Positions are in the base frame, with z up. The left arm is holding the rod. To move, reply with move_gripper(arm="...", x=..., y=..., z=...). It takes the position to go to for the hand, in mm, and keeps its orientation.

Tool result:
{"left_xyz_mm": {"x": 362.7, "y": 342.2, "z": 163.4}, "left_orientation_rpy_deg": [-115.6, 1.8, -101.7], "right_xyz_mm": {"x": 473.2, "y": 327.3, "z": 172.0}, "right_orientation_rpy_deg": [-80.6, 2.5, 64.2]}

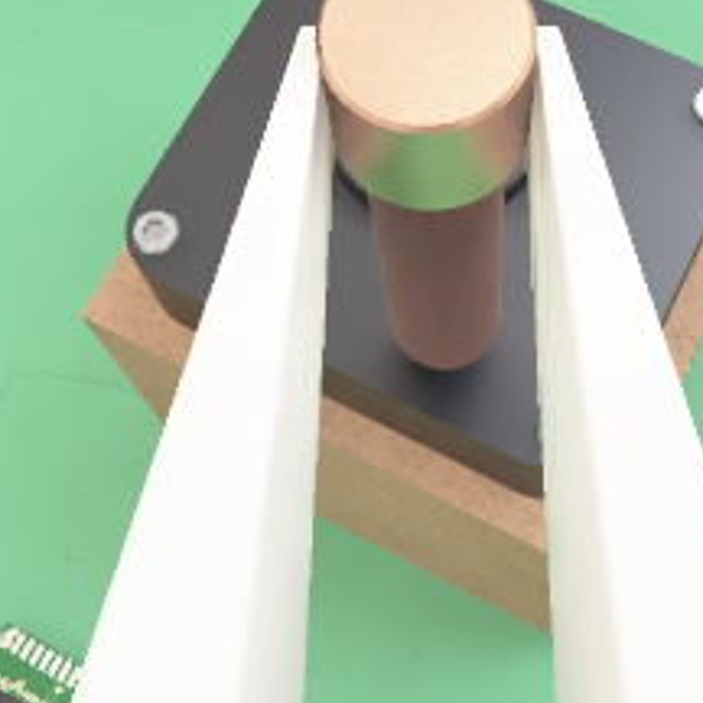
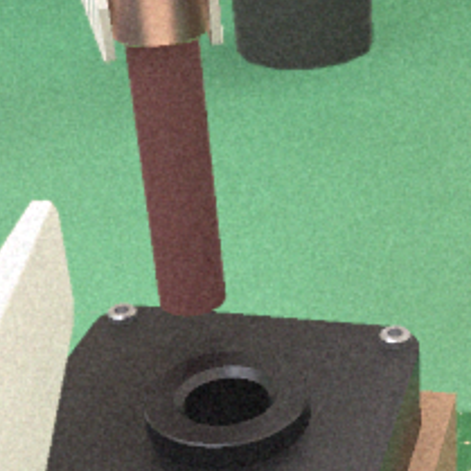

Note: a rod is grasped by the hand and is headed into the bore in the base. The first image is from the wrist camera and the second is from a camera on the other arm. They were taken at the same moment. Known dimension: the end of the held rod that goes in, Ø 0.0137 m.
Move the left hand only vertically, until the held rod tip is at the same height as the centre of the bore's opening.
move_gripper(arm="left", x=362.7, y=342.2, z=159.5)
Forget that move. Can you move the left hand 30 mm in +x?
move_gripper(arm="left", x=392.7, y=342.2, z=163.4)
